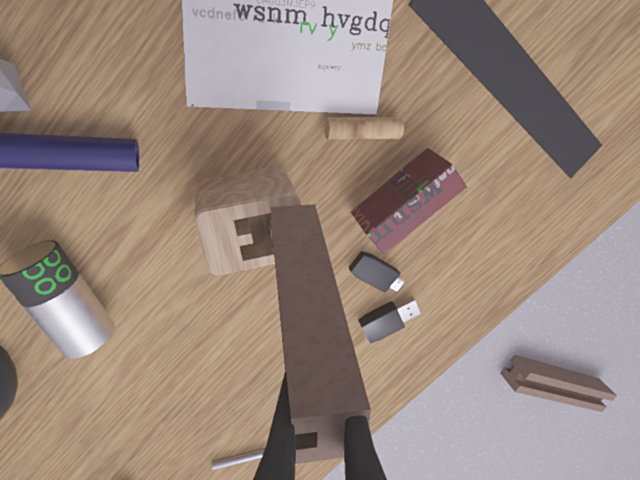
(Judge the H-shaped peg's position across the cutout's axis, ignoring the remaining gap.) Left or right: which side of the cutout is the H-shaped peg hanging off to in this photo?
right

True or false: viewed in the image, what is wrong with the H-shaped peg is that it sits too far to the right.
True

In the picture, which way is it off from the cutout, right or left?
right

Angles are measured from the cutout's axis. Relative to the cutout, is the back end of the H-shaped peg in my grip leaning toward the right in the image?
No

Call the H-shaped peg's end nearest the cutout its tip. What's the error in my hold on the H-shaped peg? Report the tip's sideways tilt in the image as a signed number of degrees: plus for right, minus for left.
6°

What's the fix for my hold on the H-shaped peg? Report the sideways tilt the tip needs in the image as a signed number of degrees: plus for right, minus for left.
-6°

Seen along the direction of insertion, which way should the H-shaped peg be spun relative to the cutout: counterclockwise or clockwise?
It should be spun counterclockwise.

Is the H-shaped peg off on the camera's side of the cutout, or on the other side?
the camera's side

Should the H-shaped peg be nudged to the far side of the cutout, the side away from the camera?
Yes

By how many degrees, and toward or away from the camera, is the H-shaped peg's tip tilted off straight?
4 degrees, toward the camera.

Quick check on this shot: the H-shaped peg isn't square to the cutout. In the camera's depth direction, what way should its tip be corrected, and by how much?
Away from the camera, 4°
